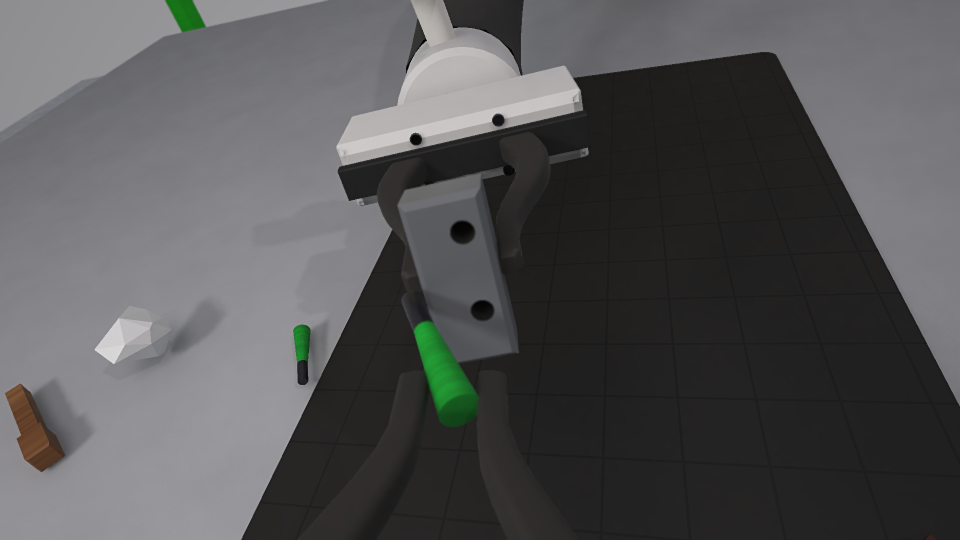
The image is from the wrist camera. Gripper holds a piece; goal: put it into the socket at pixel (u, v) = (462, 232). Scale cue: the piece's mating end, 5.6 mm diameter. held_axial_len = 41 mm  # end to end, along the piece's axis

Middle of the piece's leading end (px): [411, 298]
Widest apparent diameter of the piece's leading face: 19 px
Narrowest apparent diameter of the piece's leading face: 14 px
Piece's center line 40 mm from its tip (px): [459, 408]
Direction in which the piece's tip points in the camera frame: [-0.34, -0.55, 0.76]
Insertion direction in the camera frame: [0.02, -0.41, 0.91]
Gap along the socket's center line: 1.6 mm
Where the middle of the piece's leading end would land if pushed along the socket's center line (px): [411, 295]
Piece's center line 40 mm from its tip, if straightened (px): [385, 386]
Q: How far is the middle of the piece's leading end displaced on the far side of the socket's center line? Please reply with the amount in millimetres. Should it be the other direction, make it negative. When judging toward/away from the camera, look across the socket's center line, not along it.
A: 20.8
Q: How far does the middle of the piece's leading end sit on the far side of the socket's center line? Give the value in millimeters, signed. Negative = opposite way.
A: 20.8
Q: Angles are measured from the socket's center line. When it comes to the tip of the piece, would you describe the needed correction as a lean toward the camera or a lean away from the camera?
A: Away
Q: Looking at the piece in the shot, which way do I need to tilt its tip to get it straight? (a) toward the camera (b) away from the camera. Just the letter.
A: b
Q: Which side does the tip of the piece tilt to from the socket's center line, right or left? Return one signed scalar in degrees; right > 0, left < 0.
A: -23.5
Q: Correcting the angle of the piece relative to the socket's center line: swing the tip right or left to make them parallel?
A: Right
